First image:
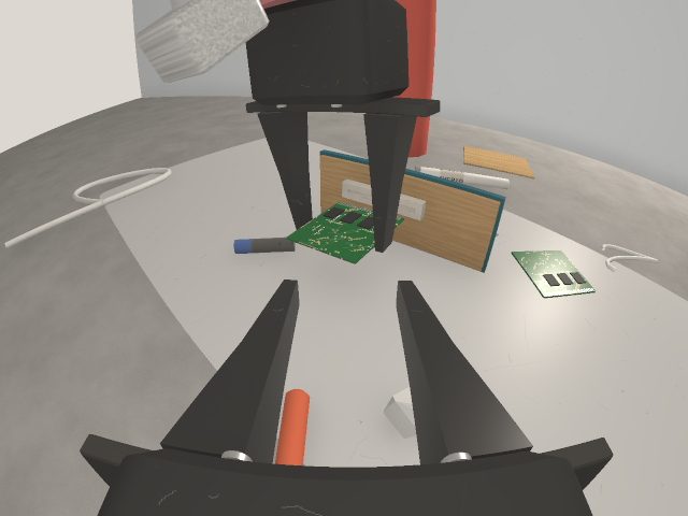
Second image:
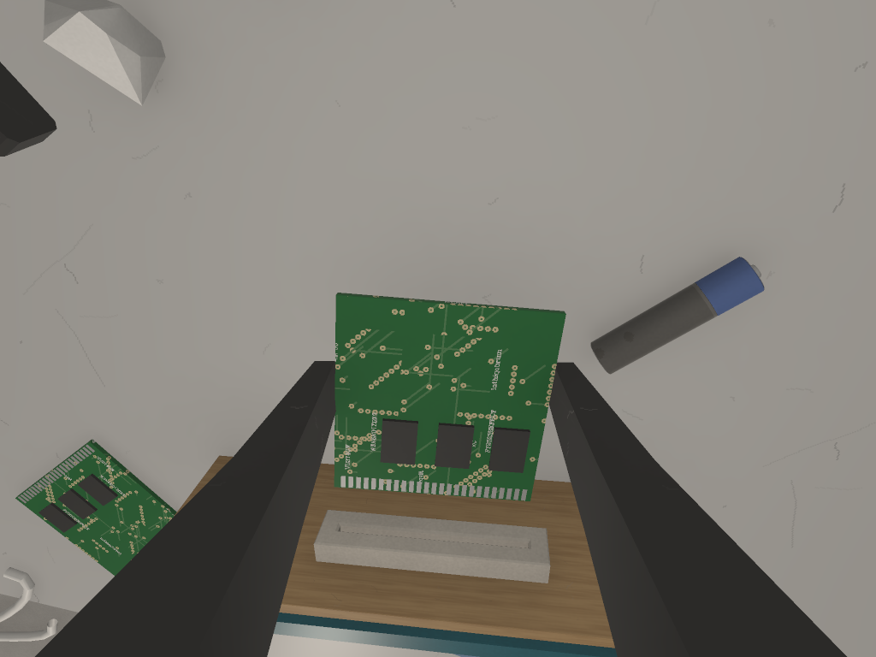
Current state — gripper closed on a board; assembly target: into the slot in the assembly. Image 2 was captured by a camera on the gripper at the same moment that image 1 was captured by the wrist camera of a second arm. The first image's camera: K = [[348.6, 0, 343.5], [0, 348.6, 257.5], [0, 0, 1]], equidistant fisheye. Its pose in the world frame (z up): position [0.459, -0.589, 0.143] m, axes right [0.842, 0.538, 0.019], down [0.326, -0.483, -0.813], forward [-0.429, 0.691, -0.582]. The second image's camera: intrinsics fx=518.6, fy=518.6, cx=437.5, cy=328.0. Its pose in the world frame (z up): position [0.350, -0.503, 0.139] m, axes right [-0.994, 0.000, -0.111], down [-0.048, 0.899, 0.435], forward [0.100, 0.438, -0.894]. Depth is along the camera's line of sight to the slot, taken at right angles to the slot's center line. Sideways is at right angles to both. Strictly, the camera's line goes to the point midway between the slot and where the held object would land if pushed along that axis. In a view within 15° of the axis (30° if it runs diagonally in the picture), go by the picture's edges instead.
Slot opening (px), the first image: [379, 200]
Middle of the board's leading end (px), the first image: [370, 210]
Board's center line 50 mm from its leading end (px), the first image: [322, 246]
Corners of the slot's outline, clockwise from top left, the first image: [348, 190], [414, 209], [413, 212], [347, 192]
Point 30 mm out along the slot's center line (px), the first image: [357, 217]
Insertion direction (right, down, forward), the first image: [0.54, -0.48, 0.69]
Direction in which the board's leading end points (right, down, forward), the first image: [0.60, -0.51, 0.62]
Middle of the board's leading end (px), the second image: [432, 492]
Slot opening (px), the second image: [432, 535]
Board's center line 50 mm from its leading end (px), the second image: [449, 319]
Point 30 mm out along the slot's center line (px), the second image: [431, 448]
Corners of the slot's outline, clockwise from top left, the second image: [340, 524], [527, 540], [528, 546], [338, 529]
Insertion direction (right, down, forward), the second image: [0.00, 0.90, 0.44]
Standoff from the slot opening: 13.6 mm
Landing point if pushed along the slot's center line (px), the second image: [432, 529]
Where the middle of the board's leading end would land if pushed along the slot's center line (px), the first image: [379, 202]
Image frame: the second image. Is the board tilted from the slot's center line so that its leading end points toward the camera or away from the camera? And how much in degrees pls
Toward, 3°
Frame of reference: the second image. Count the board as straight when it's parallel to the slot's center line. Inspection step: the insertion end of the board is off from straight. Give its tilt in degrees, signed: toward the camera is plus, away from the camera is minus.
3°
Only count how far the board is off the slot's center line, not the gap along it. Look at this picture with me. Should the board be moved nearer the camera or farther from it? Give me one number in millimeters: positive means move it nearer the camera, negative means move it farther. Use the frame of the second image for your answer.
+1.8 mm
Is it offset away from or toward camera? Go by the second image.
Away
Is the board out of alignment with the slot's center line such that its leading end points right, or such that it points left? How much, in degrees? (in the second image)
Left, 5°
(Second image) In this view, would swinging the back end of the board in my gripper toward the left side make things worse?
No
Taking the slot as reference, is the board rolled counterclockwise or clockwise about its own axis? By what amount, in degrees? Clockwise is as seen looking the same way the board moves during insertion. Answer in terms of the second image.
Counterclockwise, 6°
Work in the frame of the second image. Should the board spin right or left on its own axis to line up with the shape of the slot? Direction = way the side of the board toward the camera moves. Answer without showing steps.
Left
